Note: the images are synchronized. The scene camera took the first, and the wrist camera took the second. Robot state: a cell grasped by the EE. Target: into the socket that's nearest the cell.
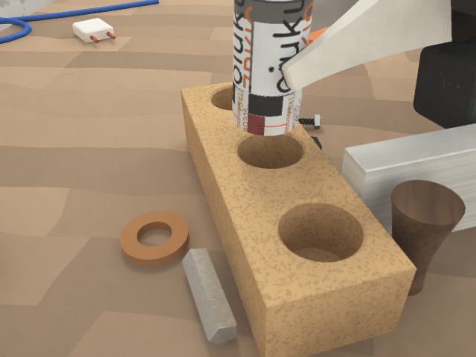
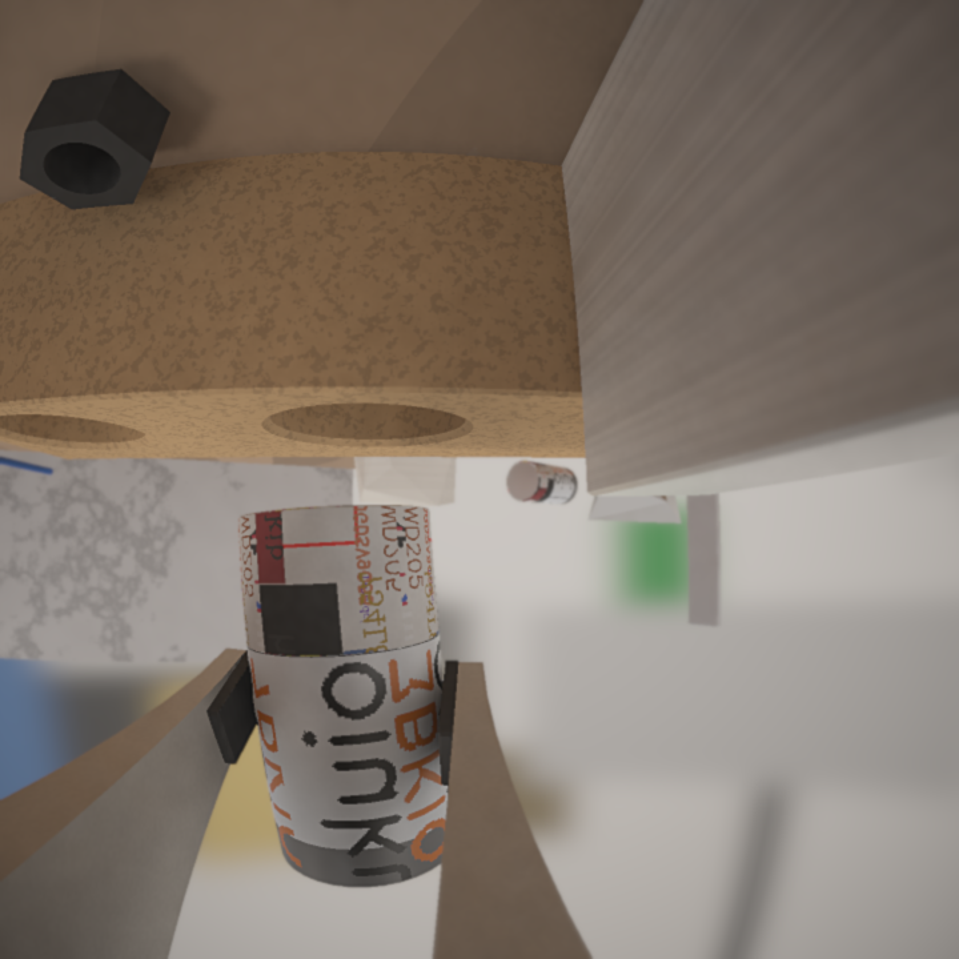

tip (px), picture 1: (265,118)
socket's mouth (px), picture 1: (270,147)
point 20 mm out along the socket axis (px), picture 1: (270,113)
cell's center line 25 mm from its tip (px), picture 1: (268,71)
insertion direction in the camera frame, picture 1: [0.03, 0.79, 0.61]
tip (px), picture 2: (334,513)
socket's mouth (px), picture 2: (367,429)
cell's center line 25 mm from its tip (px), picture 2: (345,659)
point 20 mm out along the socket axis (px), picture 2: (367,546)
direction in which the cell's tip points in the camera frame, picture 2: [-0.08, -0.99, 0.13]
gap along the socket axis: 14.5 mm
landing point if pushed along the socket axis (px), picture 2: (335,430)
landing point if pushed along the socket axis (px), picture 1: (264,142)

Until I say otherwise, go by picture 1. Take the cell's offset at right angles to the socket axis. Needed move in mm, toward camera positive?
5.1 mm

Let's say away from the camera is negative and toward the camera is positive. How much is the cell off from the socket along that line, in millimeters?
-5.1 mm

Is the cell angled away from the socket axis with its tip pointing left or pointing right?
left

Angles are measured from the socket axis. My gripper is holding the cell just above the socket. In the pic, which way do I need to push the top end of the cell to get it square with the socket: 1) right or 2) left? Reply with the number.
2

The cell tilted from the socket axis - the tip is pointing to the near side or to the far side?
far side

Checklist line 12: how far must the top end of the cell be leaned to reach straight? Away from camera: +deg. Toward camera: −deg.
2°

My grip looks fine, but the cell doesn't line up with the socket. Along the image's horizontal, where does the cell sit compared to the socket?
To the left of it.

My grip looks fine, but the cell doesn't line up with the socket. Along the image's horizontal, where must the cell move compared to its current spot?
To the right of it.

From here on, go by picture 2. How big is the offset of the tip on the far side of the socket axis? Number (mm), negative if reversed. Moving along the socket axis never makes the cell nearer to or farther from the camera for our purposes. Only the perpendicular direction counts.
1.5

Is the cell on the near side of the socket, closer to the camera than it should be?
No

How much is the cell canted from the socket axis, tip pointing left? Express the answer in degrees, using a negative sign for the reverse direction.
3

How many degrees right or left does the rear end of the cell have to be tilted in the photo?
3° left.
